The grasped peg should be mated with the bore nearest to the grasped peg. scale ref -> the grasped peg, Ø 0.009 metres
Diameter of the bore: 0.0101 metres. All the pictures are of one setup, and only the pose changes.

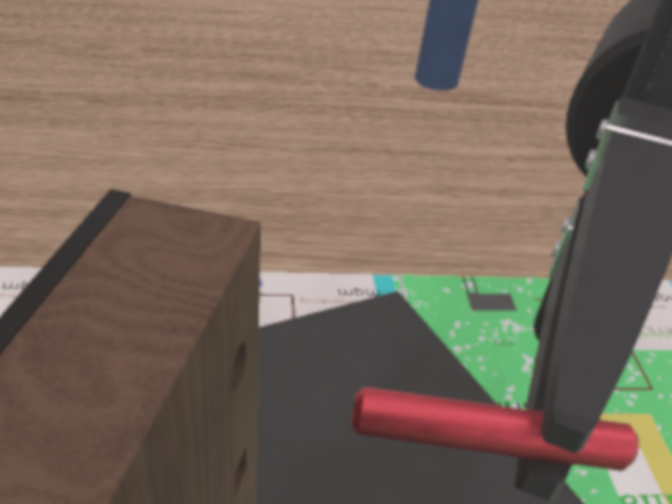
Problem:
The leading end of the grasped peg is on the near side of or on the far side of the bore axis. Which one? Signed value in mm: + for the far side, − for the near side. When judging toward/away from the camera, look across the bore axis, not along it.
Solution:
-7.6
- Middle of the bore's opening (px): (238, 366)
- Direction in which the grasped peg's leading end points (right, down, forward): [-0.99, -0.14, 0.03]

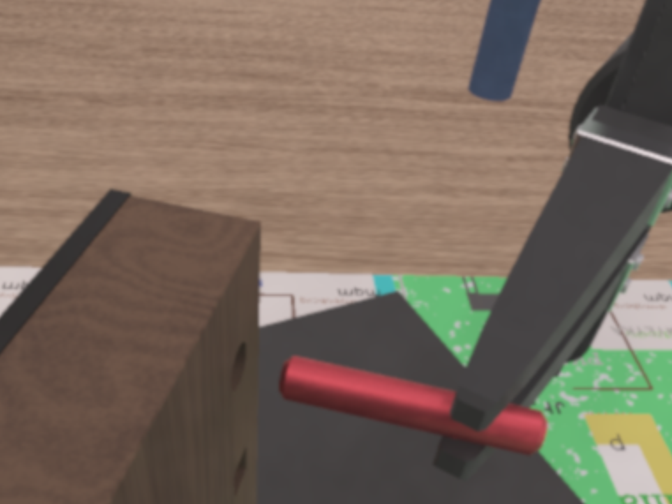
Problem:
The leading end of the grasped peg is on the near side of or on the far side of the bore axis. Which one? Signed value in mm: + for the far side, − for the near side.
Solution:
0.0
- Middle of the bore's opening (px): (238, 366)
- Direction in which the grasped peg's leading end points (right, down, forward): [-0.97, -0.22, 0.10]

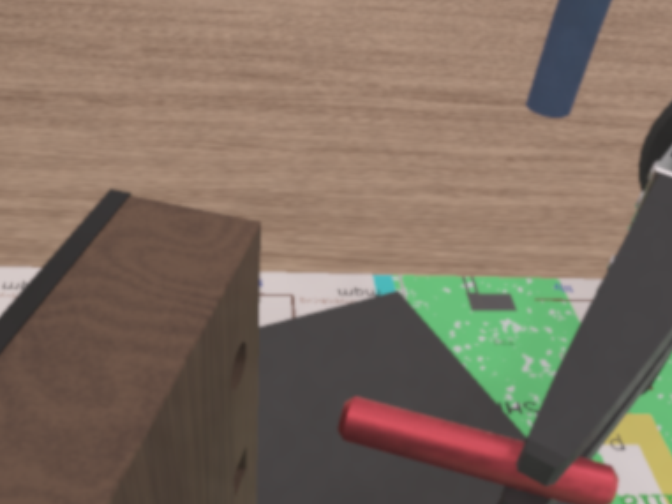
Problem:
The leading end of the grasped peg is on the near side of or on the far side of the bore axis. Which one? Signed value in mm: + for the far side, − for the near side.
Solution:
-1.9
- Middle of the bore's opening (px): (238, 366)
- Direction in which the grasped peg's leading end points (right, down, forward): [-0.95, -0.27, 0.15]
